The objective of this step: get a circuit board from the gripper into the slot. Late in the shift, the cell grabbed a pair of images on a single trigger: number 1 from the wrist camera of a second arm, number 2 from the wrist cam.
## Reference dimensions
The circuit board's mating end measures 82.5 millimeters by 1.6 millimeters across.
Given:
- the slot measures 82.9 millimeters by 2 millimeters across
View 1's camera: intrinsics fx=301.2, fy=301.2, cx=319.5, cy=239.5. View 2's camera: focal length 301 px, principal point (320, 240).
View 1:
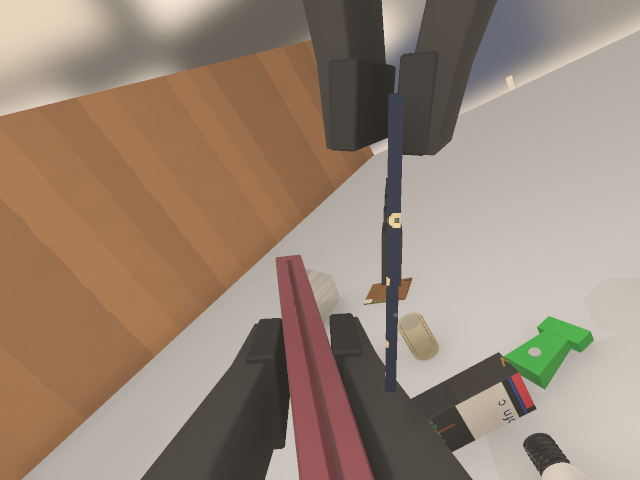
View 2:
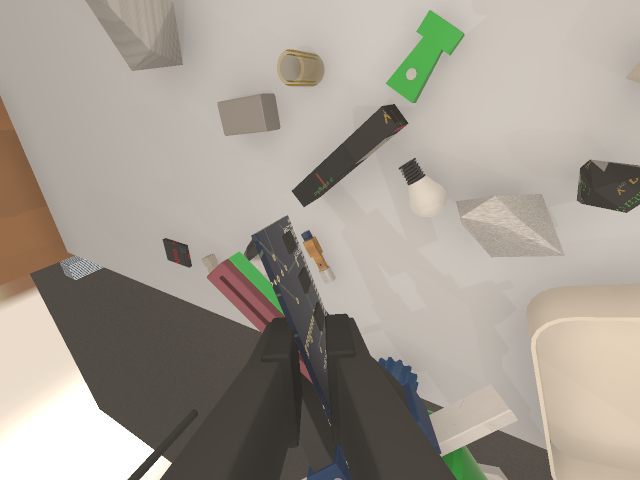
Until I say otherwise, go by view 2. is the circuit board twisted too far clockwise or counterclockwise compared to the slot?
clockwise
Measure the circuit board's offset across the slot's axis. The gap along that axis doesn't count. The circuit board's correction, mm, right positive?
-12 mm
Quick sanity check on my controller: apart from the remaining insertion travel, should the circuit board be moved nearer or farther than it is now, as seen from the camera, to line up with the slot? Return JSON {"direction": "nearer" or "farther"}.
{"direction": "farther"}
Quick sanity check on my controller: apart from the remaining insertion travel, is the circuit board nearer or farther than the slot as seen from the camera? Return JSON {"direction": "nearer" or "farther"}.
{"direction": "nearer"}
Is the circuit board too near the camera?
Yes
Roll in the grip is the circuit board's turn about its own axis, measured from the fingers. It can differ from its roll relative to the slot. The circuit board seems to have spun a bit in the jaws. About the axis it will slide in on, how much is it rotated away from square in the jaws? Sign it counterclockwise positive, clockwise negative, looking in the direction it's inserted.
17.1°
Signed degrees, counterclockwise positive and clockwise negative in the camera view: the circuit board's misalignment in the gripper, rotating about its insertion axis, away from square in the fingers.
17.1°
